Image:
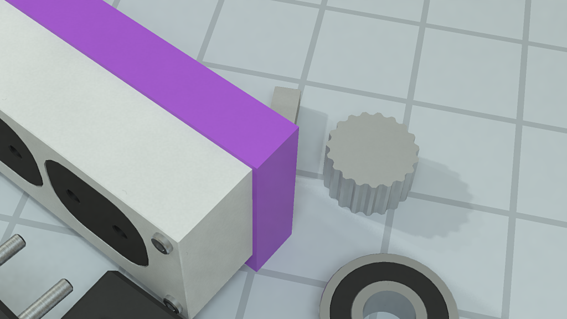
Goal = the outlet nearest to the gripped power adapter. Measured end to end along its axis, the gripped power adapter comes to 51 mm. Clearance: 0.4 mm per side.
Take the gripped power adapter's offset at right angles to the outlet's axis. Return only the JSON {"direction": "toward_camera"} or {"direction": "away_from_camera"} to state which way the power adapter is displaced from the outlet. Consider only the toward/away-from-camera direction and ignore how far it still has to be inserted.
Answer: {"direction": "toward_camera"}
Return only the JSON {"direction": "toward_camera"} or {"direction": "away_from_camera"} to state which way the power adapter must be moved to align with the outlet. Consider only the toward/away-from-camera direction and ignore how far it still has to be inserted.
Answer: {"direction": "away_from_camera"}
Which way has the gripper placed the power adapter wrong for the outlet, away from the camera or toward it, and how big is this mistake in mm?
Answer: Toward the camera, 5.4 mm.
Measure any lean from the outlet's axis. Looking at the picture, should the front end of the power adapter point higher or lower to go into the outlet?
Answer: higher
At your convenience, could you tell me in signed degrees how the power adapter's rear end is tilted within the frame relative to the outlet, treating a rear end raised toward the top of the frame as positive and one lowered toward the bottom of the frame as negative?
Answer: +3°
